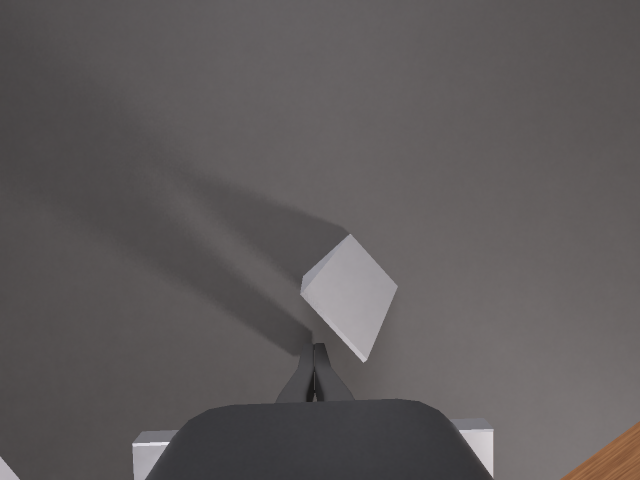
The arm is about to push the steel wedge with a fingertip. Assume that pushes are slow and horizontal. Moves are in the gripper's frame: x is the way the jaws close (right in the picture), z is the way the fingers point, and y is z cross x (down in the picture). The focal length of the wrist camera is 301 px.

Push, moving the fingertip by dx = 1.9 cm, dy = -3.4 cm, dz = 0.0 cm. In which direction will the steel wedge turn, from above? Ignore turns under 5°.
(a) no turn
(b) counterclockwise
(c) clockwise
b
